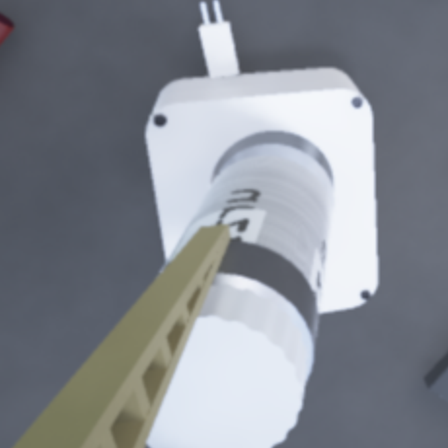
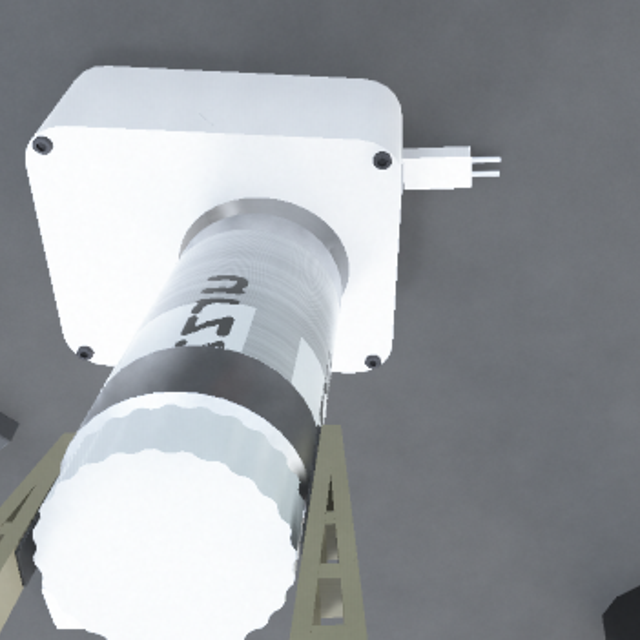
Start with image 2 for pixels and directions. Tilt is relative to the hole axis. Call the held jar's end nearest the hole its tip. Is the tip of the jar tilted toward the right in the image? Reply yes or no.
yes
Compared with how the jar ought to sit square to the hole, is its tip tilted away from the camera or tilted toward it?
Away from the camera
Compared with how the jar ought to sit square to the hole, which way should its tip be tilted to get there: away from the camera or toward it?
Toward it
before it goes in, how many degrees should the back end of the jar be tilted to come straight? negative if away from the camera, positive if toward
-12°
